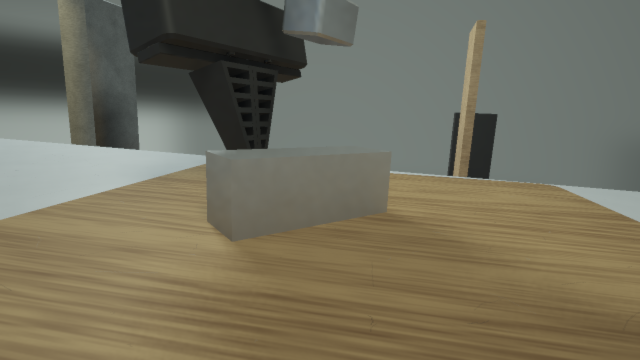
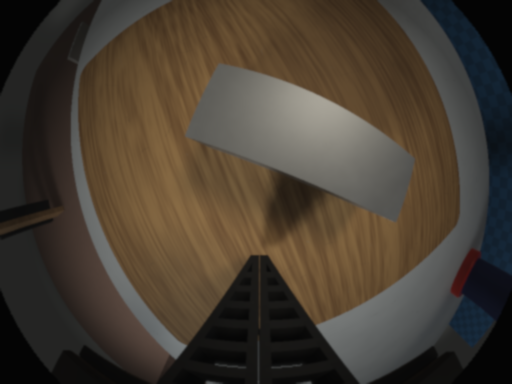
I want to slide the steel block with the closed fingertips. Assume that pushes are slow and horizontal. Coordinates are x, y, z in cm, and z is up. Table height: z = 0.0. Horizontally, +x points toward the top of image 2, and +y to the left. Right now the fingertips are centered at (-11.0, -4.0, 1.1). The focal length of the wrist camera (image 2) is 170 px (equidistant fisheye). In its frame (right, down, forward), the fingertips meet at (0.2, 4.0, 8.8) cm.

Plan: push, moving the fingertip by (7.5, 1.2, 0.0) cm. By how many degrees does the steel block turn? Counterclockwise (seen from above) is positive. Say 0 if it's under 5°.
-24
